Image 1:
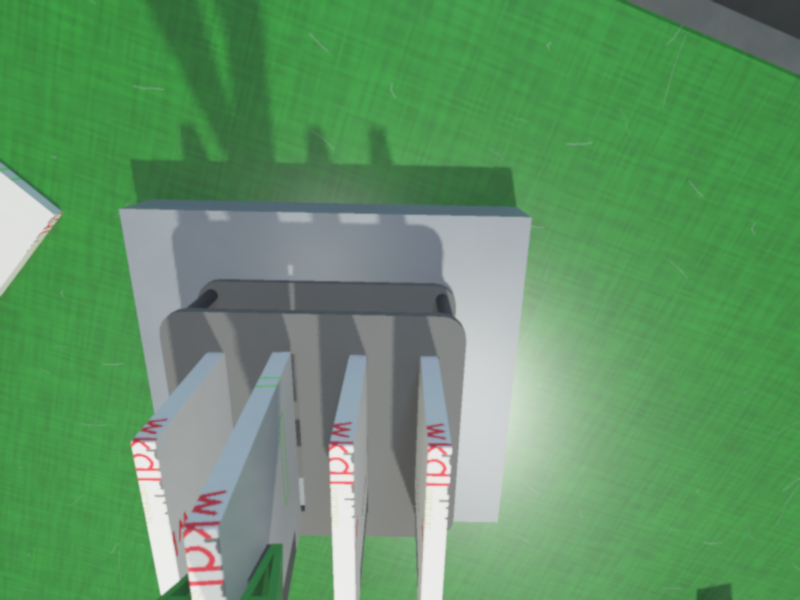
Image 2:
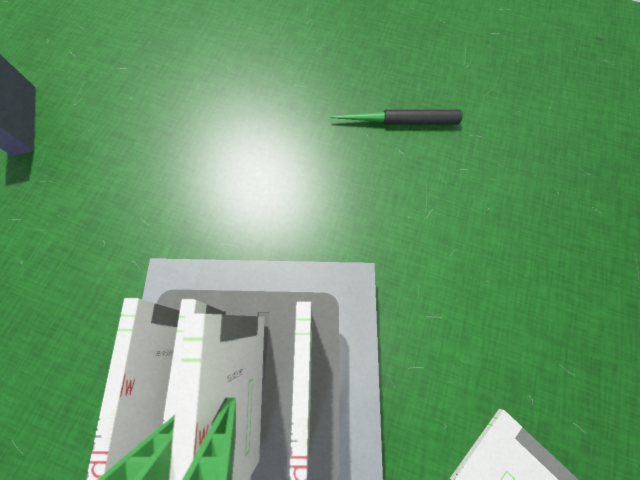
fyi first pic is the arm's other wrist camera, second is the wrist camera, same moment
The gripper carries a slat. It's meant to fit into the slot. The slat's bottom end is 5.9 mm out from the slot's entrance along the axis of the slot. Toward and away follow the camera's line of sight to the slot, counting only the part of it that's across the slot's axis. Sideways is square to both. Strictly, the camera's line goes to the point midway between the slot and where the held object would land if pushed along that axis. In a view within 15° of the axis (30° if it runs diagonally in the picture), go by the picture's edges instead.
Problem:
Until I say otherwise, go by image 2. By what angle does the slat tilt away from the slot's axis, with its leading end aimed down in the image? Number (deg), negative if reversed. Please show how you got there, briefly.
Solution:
Leading end at (256, 384)
50 mm back along its center line: (221, 412)
If it were straight, that would be at (232, 399)
The difference has a component of 13.2 px down in the image
At about 3.29 px/mm, that's 13.2 / 3.29 = 4.0 mm
Its rear end leans asin(4.0 / 50) = 5° that way, so its leading end points up in the image
Answer: -5
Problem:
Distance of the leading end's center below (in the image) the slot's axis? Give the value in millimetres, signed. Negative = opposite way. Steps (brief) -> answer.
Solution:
Leading end at (256, 384), slot at (258, 378)
Gap along the axis ≈ 5.9 mm
Pushed straight in, it lands at (258, 383)
Its miss has a component of 5.7 px down in the image
Scale that way ≈ 2.19 px/mm
Offset = 5.7 / 2.19 = 2.6 mm
Answer: 2.6
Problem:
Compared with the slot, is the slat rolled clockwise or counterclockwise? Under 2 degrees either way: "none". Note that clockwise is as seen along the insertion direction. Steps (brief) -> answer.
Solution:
Across its leading end, its midline runs from (253, 460) to (259, 316)
Matched to the slot, that would run from (251, 460) to (260, 316)
So it's rolled about 1° counterclockwise
Answer: none
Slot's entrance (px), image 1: (292, 437)
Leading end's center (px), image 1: (288, 441)
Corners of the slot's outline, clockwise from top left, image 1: (277, 353), (296, 353), (305, 511), (288, 511)
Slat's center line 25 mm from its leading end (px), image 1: (274, 489)
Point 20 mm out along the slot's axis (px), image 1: (278, 476)
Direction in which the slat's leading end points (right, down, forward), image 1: [-0.07, -0.26, 0.96]
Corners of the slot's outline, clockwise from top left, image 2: (257, 312), (269, 312), (259, 453), (246, 452)
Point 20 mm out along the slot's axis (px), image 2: (251, 381)
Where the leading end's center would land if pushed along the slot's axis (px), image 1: (291, 431)
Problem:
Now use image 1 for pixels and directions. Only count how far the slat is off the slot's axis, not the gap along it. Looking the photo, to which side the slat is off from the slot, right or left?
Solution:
Left
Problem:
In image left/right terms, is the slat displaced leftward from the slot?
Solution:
Yes
